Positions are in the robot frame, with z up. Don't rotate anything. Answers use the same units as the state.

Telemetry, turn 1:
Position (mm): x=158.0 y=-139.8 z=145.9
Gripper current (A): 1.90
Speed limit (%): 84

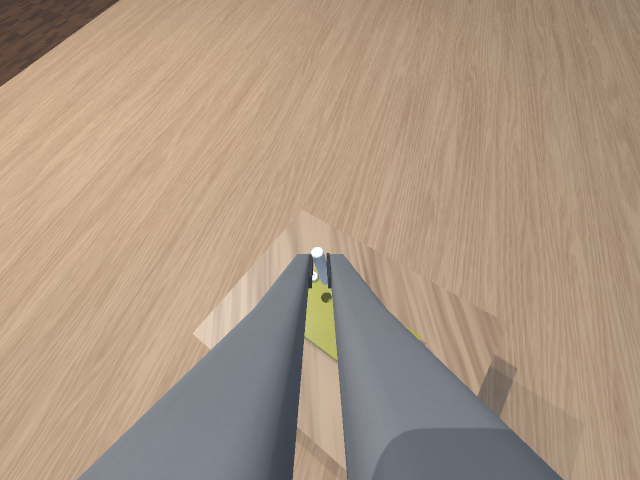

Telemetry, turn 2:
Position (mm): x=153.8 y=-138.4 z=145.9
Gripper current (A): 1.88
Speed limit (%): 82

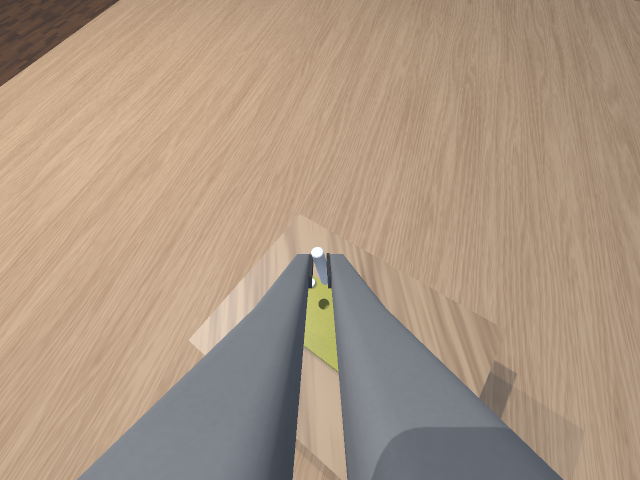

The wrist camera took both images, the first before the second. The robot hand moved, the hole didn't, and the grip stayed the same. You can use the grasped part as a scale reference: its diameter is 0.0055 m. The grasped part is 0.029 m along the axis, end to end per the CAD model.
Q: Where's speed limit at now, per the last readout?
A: 82%
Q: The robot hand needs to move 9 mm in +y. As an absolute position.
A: x=153.8 y=-129.4 z=145.9
